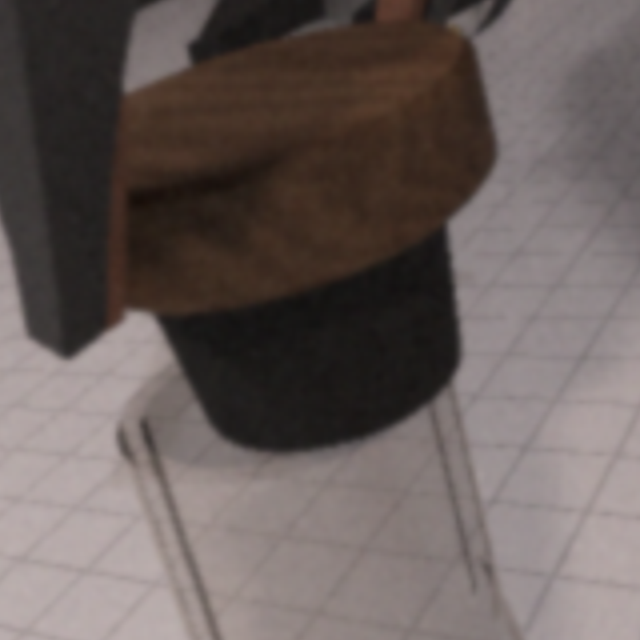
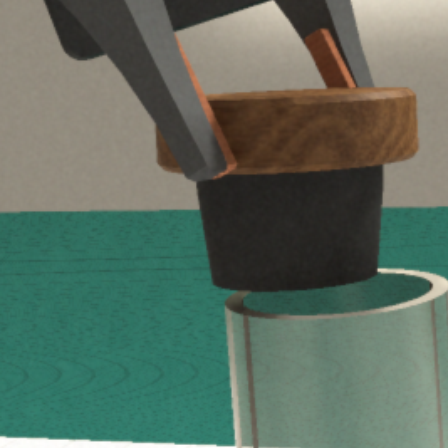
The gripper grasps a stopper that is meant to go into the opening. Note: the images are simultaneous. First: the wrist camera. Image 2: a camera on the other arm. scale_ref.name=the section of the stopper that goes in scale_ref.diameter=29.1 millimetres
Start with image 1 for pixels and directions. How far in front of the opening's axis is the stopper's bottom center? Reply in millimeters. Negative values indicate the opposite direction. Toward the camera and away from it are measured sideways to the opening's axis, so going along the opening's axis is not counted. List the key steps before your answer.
Image 1: bottom at [332, 374], opening at [279, 386]
Image 2: bottom at [295, 277], opening at [338, 292]
Let g be the gap along the axis, d the offset away from image 1's camera, and s the offset to the right in image 1
s ≈ 5.4 mm
In image 1 it looks -0.4 mm out along the axis: 0.9 g + 0.44 d - 0.01 s = -0.4
In image 2 it looks 3.0 mm out along the axis: 0.98 g - 0.2 d - 0.05 s = 3.0
Solving: g = 2.2 mm, d = -5.4 mm
So: +5.4
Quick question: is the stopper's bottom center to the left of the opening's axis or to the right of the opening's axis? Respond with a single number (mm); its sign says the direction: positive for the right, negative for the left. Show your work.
Bottom at [332, 374], opening at [279, 386]
Gap along the axis ≈ 2.2 mm
Pushed straight in, it lands at [337, 394]
Its miss has a component of 53.5 px to the right
Scale that way ≈ 9.9 px/mm
Offset = 53.5 / 9.9 = 5.4 mm
So: +5.4
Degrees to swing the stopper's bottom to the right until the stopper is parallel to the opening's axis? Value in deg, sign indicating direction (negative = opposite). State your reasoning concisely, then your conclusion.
Bottom at [332, 374]
20 mm back along its center line: [275, 190]
If it were straight, that would be at [281, 186]
The difference has a component of 6.9 px to the left
At about 10.89 px/mm, that's 6.9 / 10.89 = 0.6 mm
Its back end leans asin(0.6 / 20) = 2° that way, so its bottom points to the right
So: -2
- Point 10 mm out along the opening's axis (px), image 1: [254, 299]
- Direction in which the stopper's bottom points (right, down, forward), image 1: [0.28, 0.87, 0.40]
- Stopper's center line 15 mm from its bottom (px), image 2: [291, 182]
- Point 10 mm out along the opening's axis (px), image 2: [333, 229]
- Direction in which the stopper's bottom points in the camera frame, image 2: [0.04, 1.00, 0.06]
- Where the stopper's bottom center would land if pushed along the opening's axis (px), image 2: [296, 290]
